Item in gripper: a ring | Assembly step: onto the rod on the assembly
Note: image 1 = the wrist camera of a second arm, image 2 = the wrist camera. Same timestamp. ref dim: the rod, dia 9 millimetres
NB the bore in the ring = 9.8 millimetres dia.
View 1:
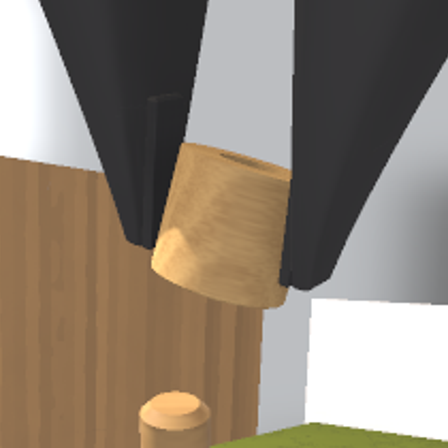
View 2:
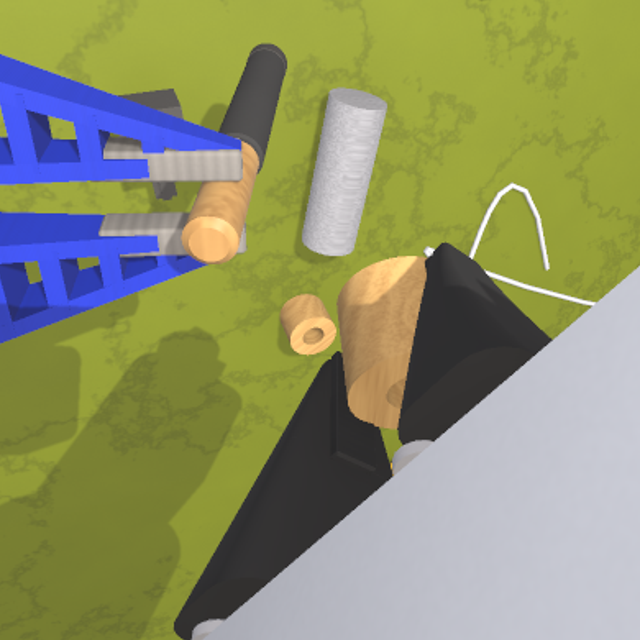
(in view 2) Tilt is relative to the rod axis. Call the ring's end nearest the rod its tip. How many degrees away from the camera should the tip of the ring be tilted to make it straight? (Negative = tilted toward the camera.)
15°
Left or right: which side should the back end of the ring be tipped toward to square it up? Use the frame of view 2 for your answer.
Left
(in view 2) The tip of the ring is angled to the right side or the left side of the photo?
It is angled to the left side.
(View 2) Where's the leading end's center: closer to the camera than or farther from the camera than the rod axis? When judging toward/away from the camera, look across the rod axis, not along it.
Farther
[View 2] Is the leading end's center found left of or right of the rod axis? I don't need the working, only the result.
Right
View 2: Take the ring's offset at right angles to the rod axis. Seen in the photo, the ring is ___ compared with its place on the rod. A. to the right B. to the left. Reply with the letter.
A
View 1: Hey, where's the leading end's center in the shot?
[217, 284]
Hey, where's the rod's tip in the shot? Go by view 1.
[175, 403]
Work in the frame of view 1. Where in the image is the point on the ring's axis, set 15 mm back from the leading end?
[245, 185]
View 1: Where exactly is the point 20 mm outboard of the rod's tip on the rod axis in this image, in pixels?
[173, 246]
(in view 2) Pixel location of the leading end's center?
[400, 299]
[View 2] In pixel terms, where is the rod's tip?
[209, 245]
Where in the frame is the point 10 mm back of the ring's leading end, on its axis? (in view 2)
[410, 348]
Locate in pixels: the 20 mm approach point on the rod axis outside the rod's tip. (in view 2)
[185, 318]
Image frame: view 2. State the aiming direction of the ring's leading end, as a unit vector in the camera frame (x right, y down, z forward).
[-0.17, -0.74, 0.65]
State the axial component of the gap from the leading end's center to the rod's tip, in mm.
4.4 mm
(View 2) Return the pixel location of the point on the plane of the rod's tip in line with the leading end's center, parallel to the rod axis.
[399, 284]
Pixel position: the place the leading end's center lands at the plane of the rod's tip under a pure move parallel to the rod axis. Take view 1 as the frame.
[217, 311]
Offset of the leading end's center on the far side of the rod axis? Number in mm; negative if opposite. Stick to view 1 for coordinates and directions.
+31.1
